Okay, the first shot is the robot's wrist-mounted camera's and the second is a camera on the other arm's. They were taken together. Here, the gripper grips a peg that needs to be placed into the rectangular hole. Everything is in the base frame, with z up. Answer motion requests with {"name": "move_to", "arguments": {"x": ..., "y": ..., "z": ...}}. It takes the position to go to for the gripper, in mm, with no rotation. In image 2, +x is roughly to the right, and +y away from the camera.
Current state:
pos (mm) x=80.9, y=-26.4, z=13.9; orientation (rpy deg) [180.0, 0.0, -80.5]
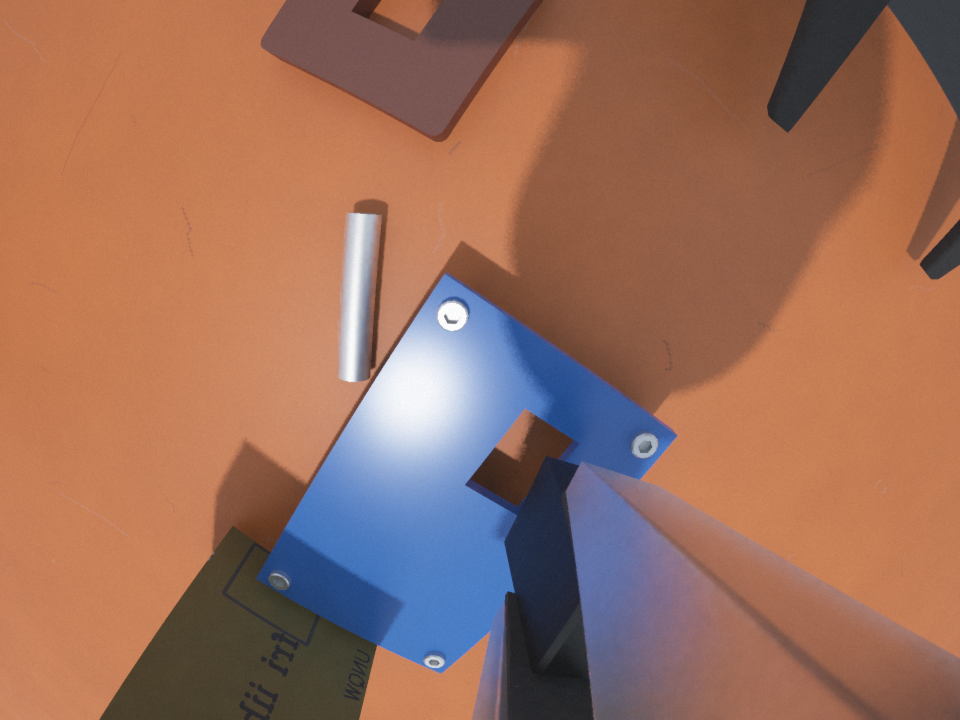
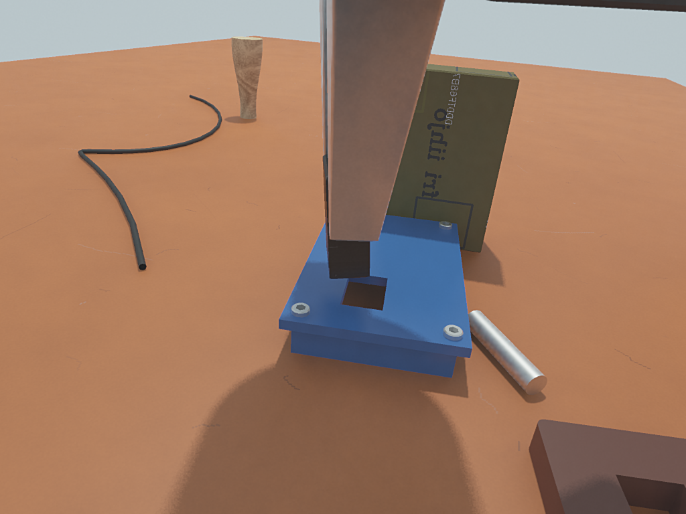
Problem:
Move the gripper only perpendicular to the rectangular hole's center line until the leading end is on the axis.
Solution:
{"name": "move_to", "arguments": {"x": 87.8, "y": -26.7, "z": 13.9}}
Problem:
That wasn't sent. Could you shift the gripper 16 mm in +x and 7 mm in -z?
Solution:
{"name": "move_to", "arguments": {"x": 96.9, "y": -26.4, "z": 6.9}}
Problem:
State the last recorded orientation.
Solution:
[180.0, 0.0, -80.5]
